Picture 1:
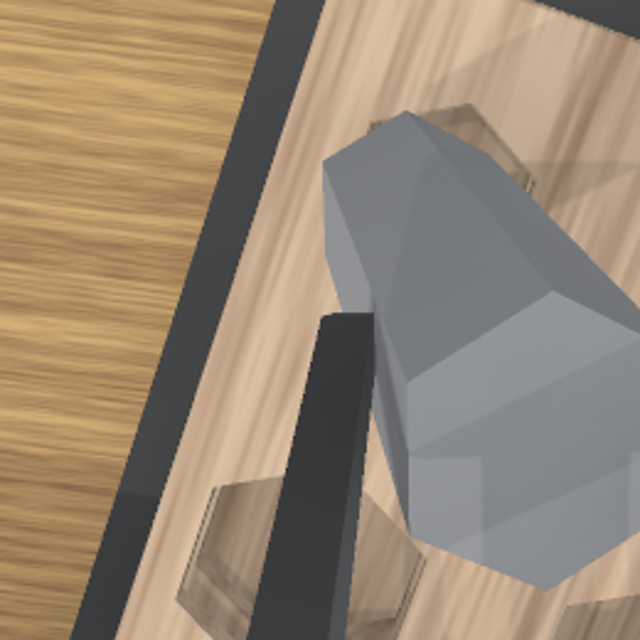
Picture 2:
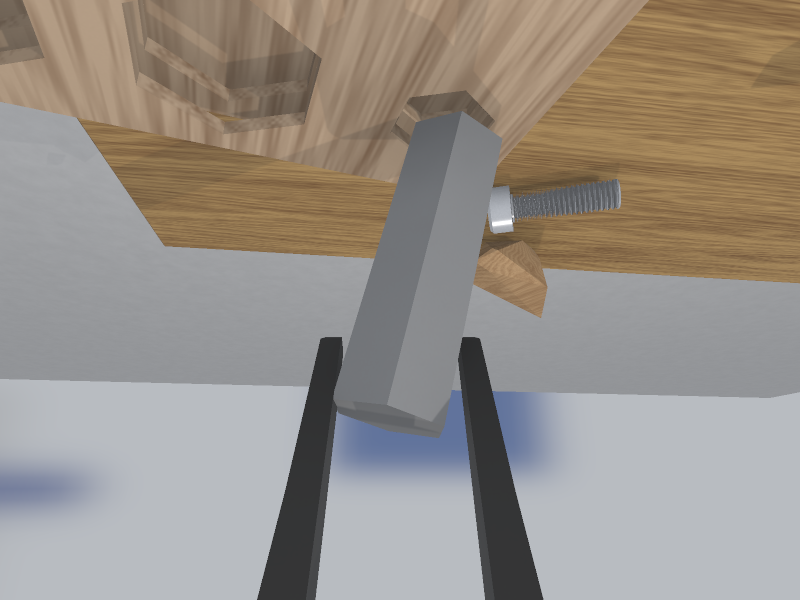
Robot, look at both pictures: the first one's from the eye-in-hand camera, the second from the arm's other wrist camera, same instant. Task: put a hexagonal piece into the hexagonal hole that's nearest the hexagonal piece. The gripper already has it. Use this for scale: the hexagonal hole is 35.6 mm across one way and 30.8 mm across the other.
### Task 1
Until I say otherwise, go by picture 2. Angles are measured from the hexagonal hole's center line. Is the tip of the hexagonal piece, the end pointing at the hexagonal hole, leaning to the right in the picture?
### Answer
Yes
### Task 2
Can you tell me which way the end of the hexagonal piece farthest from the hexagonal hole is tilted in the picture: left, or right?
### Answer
Left
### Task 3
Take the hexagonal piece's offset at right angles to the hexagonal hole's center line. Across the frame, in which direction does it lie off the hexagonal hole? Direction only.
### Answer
right
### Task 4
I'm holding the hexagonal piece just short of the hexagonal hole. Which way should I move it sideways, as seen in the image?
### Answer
Left.
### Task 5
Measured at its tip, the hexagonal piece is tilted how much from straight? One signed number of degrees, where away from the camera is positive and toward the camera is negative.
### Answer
+6.5°
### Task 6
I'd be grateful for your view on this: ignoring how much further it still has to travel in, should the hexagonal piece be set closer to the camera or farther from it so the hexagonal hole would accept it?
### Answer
closer
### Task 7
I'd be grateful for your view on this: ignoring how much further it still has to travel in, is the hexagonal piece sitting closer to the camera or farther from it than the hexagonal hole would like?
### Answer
farther
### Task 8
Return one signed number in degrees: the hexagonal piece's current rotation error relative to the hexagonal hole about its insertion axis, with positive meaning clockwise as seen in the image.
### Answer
-20.1
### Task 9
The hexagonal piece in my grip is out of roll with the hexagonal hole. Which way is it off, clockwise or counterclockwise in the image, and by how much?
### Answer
Counterclockwise, by 20.1°.
